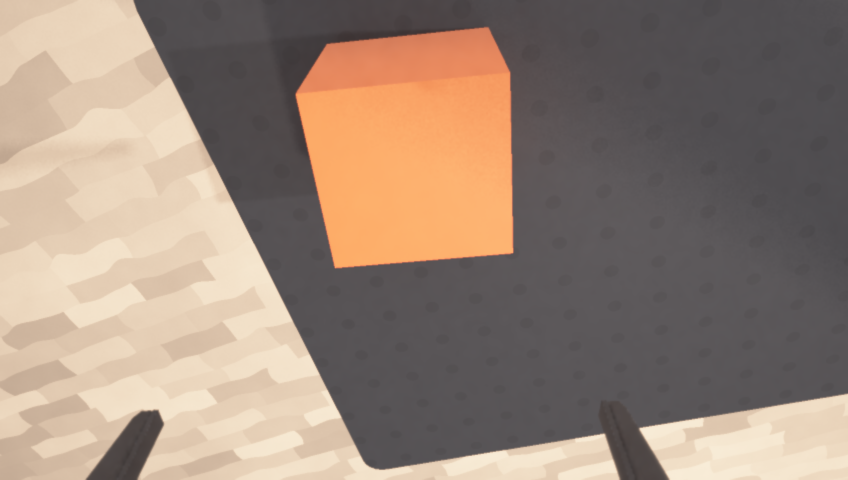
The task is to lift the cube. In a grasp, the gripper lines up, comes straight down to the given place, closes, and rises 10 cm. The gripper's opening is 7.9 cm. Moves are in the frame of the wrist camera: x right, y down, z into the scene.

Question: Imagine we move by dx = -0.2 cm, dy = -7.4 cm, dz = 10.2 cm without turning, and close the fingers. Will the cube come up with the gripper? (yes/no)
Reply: yes

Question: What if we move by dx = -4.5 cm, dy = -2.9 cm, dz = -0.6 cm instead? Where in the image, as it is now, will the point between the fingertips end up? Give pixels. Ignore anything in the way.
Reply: [113, 250]

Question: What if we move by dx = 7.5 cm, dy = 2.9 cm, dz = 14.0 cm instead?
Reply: [578, 377]

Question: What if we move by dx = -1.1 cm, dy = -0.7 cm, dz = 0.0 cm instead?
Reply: [317, 371]

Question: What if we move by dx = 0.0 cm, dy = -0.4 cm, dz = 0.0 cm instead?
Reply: [379, 388]

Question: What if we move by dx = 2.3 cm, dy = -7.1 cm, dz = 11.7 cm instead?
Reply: [461, 139]
